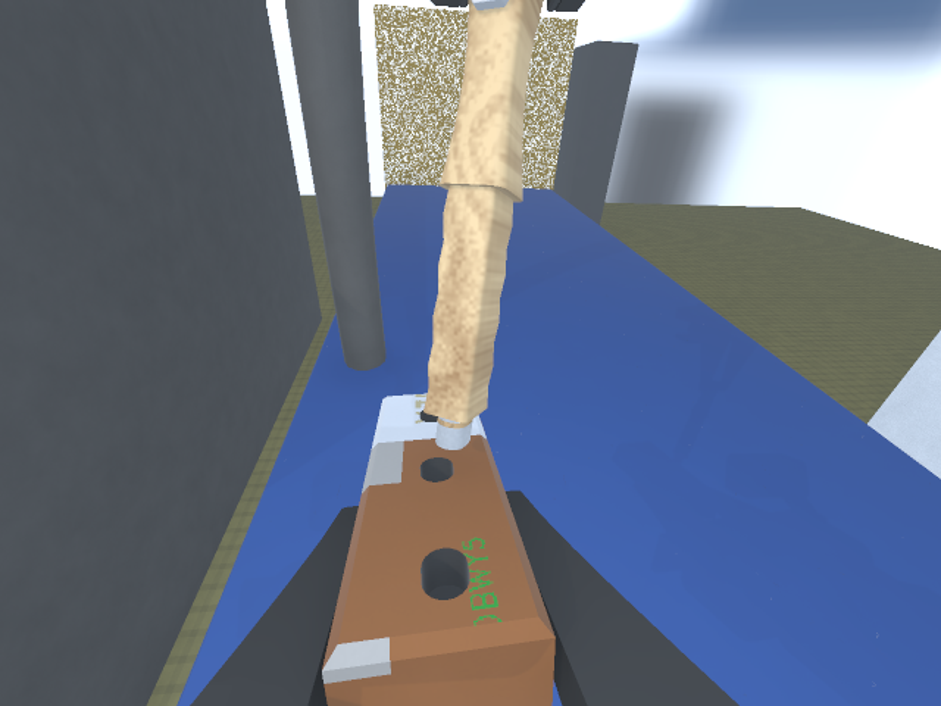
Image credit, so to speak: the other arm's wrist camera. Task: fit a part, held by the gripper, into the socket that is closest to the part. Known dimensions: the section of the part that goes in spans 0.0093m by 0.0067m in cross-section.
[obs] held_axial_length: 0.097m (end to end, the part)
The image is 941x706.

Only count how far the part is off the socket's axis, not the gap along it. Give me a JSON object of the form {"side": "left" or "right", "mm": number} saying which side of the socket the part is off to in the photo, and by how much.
{"side": "right", "mm": 3.9}
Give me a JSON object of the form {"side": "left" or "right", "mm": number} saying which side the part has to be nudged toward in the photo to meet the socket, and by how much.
{"side": "left", "mm": 3.9}
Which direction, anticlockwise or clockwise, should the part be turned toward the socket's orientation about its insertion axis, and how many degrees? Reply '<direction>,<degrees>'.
anticlockwise,30.8
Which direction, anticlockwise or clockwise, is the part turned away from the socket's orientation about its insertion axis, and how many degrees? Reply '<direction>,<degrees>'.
clockwise,30.8
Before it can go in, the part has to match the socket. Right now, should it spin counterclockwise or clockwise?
counterclockwise
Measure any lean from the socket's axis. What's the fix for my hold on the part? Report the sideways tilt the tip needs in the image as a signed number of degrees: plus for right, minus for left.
8.6°
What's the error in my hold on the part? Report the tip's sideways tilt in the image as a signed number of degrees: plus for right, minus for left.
-8.6°
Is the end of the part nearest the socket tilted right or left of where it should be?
left
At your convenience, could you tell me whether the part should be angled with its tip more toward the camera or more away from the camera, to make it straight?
Away
